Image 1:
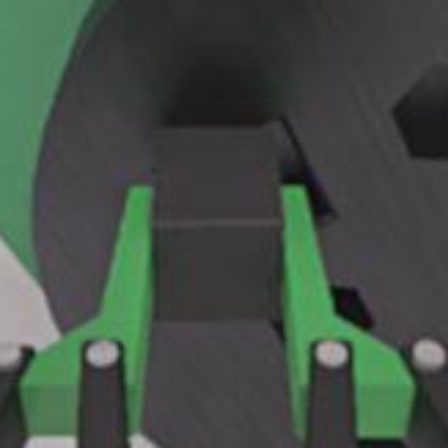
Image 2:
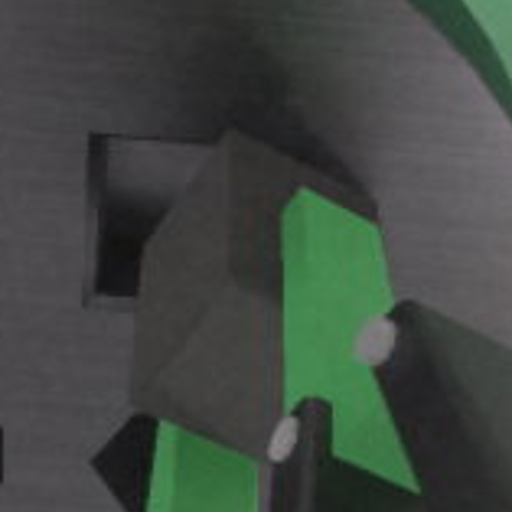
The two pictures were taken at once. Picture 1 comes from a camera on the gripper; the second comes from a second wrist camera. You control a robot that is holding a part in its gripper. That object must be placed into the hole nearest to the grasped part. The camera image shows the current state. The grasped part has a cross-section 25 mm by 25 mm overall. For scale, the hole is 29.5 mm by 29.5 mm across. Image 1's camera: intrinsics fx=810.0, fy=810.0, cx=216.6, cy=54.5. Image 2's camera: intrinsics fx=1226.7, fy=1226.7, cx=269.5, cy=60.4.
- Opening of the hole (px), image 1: [247, 195]
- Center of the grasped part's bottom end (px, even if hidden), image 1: [215, 172]
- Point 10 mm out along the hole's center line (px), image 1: [249, 223]
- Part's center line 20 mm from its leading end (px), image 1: [216, 230]
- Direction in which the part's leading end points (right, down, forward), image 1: [-0.01, -0.46, 0.89]
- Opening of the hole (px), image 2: [195, 233]
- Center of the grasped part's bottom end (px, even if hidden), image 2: [259, 221]
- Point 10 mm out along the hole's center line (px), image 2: [192, 276]
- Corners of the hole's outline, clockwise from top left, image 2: [100, 143], [305, 160], [282, 316], [93, 302]
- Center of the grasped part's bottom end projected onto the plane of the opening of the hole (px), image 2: [259, 219]
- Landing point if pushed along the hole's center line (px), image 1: [215, 171]
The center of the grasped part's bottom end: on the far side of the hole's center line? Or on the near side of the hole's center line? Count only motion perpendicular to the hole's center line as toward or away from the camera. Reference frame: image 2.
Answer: Near side
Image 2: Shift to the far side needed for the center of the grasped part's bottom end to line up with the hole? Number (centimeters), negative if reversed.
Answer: 0.31
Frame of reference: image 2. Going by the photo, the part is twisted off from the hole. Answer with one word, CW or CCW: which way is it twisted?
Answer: CW
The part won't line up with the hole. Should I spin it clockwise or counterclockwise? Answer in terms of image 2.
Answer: Spin it 26° counterclockwise.
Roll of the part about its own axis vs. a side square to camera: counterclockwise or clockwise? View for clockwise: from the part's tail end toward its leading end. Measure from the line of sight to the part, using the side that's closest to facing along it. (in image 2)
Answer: Clockwise
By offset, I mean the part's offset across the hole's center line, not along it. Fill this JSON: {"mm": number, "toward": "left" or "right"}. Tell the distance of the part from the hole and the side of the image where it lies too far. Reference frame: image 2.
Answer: {"mm": 9.4, "toward": "right"}
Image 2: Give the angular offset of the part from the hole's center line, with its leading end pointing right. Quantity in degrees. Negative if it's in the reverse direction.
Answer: -1
